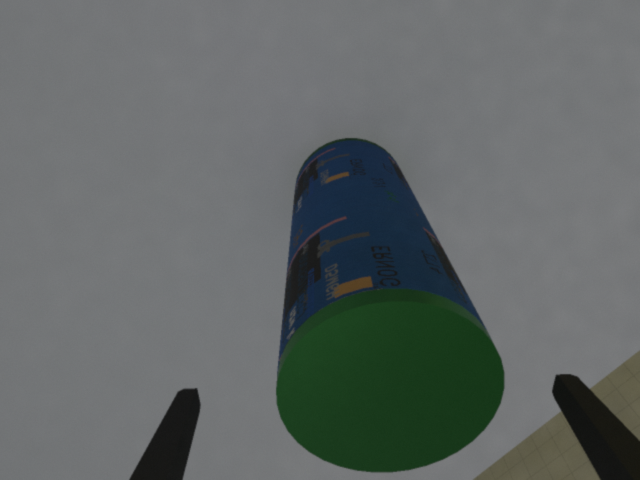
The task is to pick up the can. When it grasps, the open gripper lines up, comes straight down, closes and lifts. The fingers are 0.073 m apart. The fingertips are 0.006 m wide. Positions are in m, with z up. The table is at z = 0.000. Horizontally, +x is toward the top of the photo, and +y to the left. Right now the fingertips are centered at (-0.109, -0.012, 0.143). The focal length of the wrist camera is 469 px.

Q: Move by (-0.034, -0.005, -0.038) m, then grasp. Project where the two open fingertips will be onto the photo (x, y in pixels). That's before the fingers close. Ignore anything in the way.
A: (253, 387) and (488, 378)

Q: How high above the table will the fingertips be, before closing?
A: 0.105 m

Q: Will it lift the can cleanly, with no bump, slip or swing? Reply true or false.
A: false

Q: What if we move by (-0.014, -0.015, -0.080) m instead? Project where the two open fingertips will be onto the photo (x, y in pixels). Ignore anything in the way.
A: (289, 262) and (485, 254)

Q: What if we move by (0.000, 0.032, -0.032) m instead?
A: (105, 307) and (379, 296)
